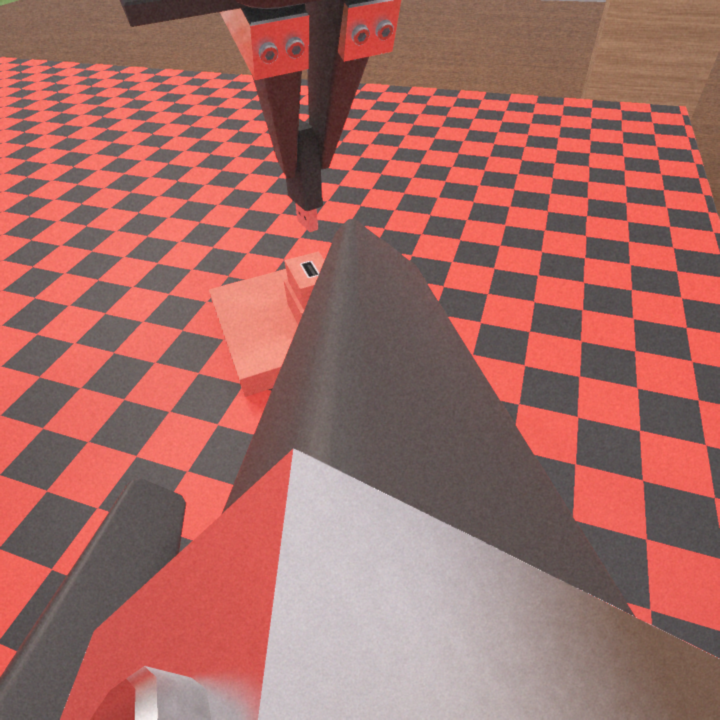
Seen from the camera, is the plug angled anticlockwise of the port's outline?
Yes
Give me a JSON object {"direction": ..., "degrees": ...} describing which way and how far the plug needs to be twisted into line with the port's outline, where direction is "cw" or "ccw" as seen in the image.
{"direction": "cw", "degrees": 10.7}
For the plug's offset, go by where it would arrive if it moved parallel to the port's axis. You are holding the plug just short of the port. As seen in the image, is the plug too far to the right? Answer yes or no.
Yes
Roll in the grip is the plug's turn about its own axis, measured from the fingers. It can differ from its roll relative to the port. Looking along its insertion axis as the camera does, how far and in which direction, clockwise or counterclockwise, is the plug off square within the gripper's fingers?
It's 8.3° counterclockwise off square in the fingers.
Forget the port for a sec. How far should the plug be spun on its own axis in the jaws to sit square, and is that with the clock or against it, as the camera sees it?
8.3 degrees with the clock
